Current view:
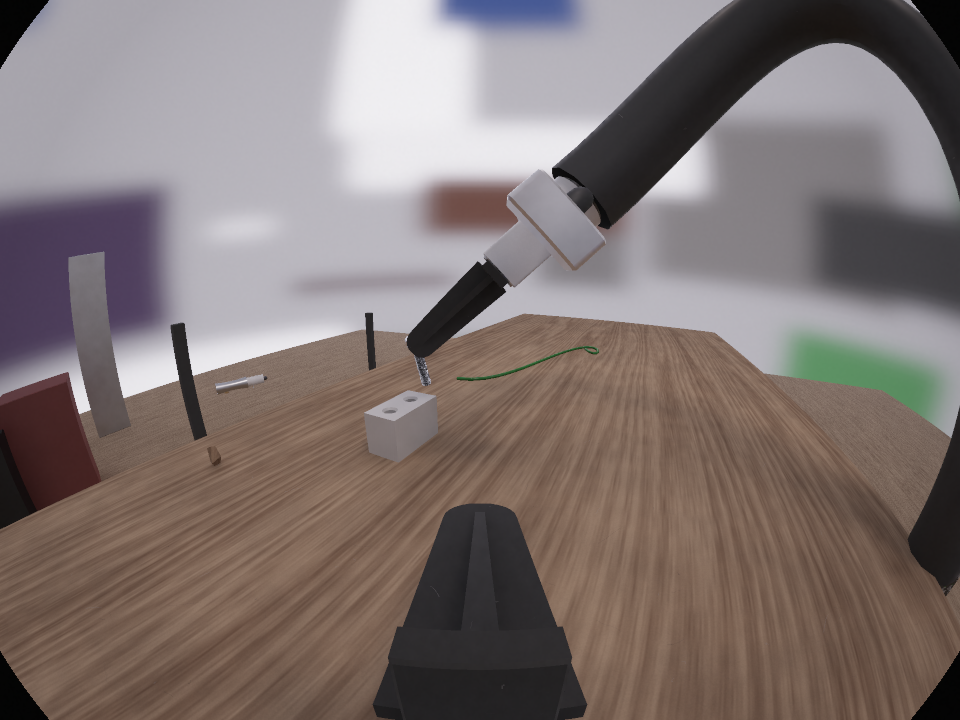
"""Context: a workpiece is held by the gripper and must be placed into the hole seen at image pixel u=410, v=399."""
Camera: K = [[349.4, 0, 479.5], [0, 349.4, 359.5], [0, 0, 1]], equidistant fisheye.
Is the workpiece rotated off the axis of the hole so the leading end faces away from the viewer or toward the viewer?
away
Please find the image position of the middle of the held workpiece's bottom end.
(426, 383)
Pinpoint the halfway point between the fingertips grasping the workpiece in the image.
(414, 349)
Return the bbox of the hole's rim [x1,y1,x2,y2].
[405, 397, 416, 401]
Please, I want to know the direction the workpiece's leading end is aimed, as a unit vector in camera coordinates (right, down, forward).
[0.15, 0.84, 0.51]
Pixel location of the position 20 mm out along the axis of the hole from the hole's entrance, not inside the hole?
(409, 376)
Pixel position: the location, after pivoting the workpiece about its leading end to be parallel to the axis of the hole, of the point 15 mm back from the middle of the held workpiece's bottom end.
(425, 366)
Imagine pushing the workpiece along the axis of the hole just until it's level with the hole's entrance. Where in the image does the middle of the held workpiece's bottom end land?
(427, 397)
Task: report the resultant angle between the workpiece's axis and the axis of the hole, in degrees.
18
